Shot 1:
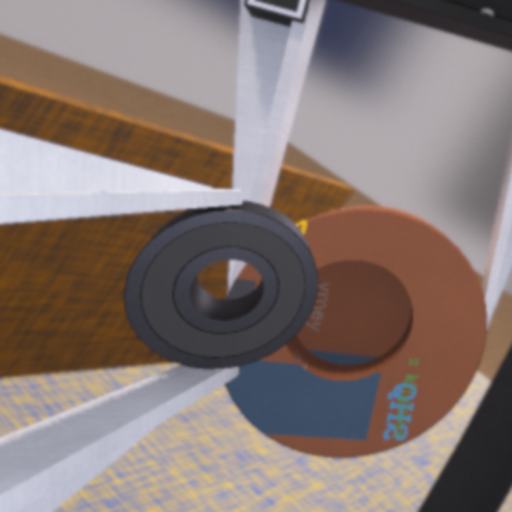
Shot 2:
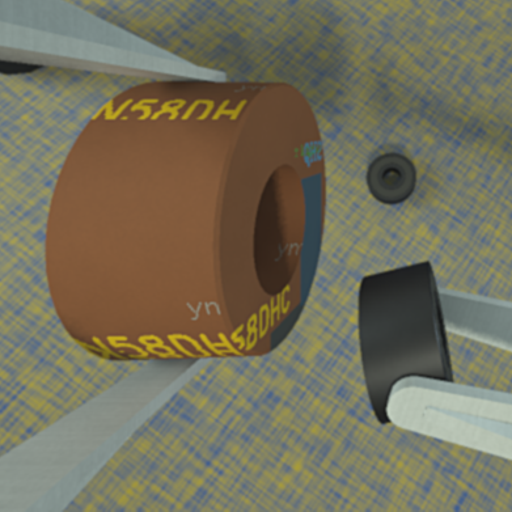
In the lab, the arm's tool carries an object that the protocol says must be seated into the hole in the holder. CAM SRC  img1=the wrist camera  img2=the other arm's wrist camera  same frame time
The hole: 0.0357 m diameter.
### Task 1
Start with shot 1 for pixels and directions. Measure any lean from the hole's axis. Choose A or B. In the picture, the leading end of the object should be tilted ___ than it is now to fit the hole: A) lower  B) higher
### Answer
A

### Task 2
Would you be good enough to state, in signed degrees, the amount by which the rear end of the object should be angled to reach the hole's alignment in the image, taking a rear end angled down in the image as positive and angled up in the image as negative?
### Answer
-6°

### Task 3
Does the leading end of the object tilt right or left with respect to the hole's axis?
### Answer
Left

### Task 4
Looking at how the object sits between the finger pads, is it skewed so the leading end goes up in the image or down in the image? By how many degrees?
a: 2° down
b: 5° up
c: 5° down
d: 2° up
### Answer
b

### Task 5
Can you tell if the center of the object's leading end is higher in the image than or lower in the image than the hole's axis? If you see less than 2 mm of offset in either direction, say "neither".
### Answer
Higher

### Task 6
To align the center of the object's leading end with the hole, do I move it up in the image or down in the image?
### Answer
Down
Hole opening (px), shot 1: (349, 320)
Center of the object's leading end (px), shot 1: (231, 272)
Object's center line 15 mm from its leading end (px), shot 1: (228, 287)
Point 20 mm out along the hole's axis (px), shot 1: (344, 335)
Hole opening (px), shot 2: (282, 227)
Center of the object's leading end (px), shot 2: (375, 345)
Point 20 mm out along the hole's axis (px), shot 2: (355, 226)
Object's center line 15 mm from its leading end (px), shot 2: (433, 329)
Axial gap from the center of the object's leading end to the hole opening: 28.5 mm
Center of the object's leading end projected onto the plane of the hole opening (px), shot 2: (260, 349)
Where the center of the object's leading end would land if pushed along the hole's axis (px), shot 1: (257, 259)
